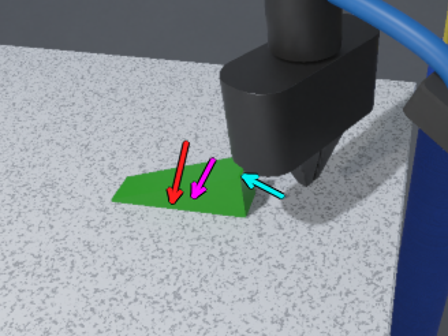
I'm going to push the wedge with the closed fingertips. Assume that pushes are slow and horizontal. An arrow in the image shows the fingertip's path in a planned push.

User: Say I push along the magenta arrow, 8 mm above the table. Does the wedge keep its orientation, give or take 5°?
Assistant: No
